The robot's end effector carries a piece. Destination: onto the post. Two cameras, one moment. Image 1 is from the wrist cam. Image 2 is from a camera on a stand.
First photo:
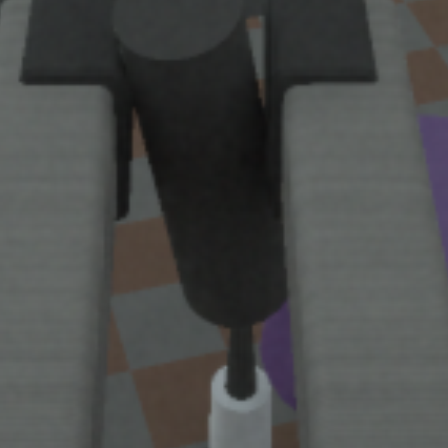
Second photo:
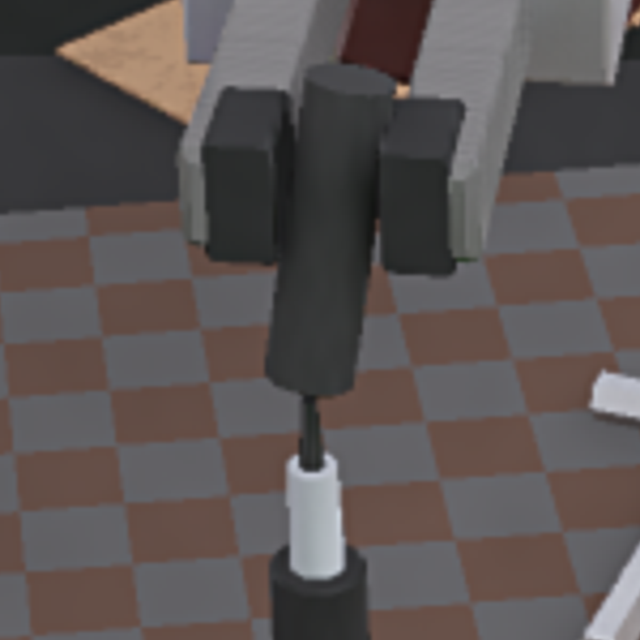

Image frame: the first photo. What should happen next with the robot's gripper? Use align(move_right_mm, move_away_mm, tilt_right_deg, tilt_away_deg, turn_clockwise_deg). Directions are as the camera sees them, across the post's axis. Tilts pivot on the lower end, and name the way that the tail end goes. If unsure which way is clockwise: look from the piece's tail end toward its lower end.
align(0.4, -1.4, 8, 12, 0)

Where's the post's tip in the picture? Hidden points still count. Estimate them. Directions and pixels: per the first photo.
[241, 316]

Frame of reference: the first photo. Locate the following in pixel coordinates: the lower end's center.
[238, 277]

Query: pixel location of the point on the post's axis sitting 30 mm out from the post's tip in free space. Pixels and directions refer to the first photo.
[243, 94]

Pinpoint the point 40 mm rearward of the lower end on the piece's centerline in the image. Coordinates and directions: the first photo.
[181, 27]

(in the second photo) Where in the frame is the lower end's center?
[308, 378]

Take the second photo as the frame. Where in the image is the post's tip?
[309, 399]

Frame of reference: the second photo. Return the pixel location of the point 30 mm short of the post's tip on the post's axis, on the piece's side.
[299, 204]

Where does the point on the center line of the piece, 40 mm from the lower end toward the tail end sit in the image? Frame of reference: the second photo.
[348, 97]

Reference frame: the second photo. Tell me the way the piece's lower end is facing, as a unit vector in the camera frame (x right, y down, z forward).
[-0.10, 0.97, 0.22]

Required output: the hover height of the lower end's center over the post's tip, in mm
4 mm

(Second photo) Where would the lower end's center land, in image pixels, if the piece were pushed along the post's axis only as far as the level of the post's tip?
[310, 405]

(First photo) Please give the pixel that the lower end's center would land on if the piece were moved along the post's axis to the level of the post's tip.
[238, 306]
